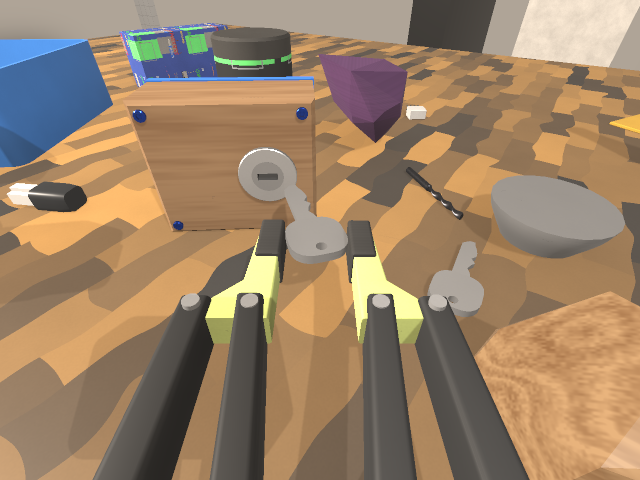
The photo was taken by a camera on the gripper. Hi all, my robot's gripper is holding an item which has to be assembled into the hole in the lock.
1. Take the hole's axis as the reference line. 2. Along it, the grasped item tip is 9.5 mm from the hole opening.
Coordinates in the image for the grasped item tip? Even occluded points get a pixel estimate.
[292, 187]
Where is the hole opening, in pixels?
[267, 176]
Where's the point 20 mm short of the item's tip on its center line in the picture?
[304, 212]
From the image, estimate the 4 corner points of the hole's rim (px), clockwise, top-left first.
[257, 173], [277, 173], [278, 179], [258, 180]
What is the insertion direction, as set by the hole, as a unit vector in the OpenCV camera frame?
[-0.07, -0.65, 0.76]
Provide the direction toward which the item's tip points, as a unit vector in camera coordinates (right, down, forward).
[-0.30, -0.63, 0.72]
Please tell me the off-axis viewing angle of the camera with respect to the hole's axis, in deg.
28.6°
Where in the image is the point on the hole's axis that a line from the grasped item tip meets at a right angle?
[266, 187]
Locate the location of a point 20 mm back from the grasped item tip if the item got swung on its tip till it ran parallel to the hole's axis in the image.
[292, 213]
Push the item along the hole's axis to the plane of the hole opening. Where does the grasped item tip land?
[292, 177]
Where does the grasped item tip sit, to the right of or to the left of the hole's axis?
right
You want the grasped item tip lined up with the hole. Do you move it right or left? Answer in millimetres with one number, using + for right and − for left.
-11.4
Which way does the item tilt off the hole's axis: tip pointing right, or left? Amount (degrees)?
left, 13.9°
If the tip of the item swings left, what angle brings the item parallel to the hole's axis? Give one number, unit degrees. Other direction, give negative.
-13.9
